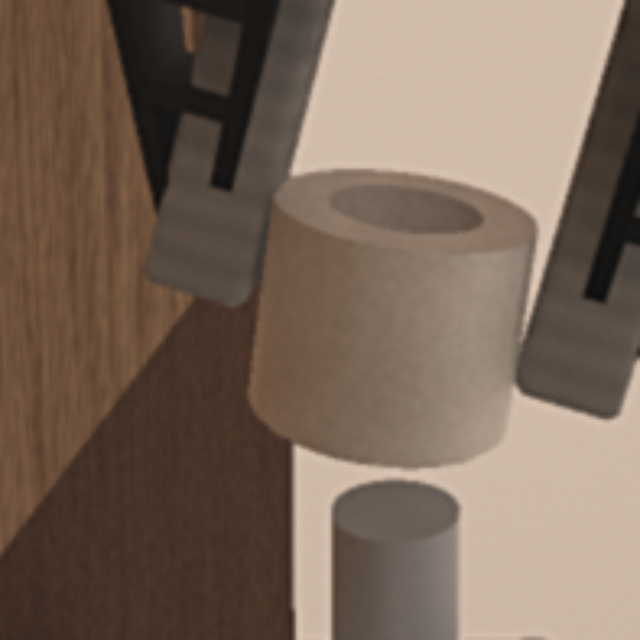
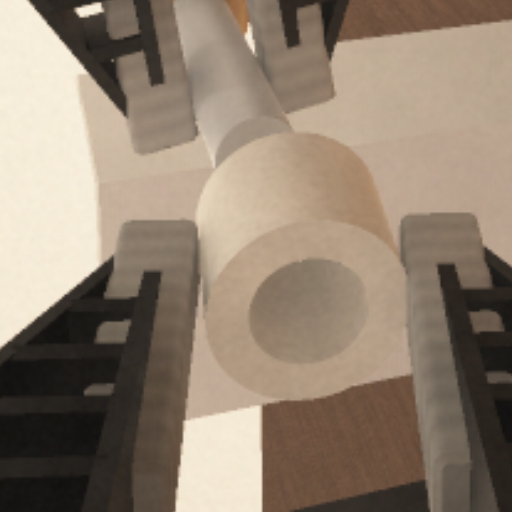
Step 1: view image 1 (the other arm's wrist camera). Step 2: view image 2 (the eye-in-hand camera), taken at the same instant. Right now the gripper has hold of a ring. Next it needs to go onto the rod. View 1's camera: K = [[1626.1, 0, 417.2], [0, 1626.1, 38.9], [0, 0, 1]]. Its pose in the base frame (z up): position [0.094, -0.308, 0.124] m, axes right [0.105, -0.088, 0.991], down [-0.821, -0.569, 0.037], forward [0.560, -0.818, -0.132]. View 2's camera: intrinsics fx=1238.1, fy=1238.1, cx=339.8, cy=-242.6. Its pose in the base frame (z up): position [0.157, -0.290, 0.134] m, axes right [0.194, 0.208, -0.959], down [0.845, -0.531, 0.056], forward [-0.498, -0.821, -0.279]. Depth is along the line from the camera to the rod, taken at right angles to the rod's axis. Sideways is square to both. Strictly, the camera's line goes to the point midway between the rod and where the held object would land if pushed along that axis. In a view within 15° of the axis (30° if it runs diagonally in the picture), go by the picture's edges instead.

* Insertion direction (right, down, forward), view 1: [-0.01, 0.98, 0.20]
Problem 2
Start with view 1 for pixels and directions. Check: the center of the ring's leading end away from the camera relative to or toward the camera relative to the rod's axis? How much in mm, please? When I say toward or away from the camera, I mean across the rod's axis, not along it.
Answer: Away, 3.3 mm
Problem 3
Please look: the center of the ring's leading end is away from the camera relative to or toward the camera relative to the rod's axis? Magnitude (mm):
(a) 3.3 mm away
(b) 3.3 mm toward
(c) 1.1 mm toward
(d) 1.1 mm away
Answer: a
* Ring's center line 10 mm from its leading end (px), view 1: [397, 268]
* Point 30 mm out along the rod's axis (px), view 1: [397, 62]
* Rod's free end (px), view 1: [395, 509]
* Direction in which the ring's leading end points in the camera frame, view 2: [-0.17, -0.24, 0.96]
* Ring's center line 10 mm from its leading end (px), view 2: [302, 280]
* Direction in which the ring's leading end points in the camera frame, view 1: [-0.13, 0.97, 0.19]
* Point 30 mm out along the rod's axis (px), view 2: [346, 357]
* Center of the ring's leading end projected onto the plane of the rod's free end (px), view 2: [274, 182]
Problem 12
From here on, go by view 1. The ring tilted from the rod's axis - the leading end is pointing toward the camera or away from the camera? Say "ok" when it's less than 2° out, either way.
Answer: ok
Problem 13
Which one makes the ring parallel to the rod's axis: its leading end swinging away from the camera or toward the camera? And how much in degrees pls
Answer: Away, 0.5°
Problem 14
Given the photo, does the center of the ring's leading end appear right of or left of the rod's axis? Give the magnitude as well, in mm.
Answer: Left, 1.2 mm
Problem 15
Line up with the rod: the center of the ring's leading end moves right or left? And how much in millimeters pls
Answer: Right, 1.2 mm
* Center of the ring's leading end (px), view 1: [378, 410]
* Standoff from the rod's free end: 5.5 mm
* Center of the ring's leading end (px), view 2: [288, 212]
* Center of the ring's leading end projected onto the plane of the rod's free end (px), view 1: [378, 486]
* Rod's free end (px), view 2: [257, 156]
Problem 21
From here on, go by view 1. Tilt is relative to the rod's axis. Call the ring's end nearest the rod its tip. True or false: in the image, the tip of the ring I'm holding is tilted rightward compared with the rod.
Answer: False
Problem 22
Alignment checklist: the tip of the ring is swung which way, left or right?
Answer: left
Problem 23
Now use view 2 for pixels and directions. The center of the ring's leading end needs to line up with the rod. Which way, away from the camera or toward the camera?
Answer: Toward
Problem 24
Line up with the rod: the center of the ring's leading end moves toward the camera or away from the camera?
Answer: Toward
